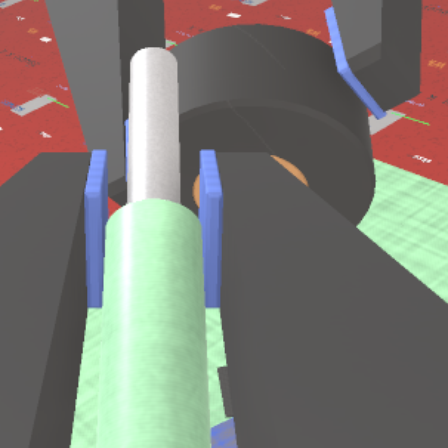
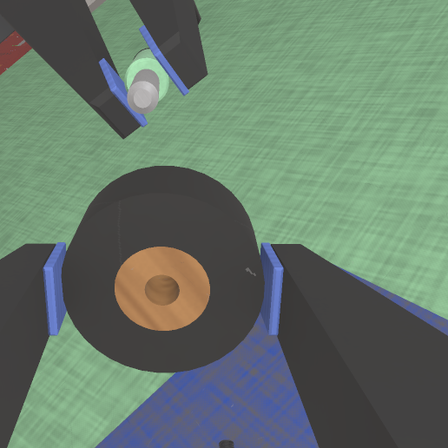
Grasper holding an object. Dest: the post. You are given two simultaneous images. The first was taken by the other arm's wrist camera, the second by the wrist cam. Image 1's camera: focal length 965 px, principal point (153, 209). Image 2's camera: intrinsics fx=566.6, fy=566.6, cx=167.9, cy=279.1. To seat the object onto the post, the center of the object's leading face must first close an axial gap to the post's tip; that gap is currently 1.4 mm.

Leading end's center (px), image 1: (250, 193)
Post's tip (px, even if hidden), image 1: (153, 58)
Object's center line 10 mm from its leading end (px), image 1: (250, 149)
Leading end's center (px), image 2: (166, 251)
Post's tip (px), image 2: (142, 98)
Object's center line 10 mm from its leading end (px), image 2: (164, 271)
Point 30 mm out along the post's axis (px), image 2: (135, 125)
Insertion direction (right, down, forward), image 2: [-0.01, -0.43, 0.91]
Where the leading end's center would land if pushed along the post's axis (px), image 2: (166, 249)
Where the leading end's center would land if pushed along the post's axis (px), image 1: (251, 200)
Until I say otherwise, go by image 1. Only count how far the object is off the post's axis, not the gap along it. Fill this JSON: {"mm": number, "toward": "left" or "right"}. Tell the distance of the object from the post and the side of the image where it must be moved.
{"mm": 13.1, "toward": "left"}
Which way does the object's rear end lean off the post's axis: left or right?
Right
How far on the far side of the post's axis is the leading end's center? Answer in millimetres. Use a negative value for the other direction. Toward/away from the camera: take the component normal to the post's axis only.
29.8
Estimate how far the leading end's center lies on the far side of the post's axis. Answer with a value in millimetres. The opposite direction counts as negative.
29.8
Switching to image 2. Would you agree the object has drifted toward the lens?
No
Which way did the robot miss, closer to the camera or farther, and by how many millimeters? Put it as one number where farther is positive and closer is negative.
+31.9 mm
